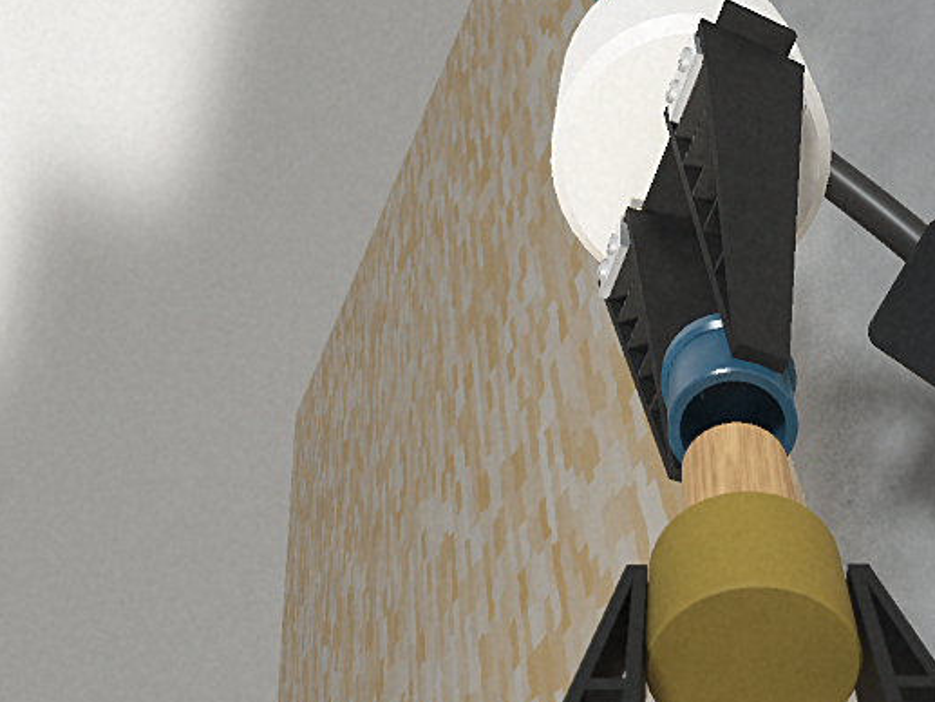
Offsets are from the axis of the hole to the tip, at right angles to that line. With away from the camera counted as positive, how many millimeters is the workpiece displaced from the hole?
4.9 mm

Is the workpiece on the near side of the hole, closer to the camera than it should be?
No
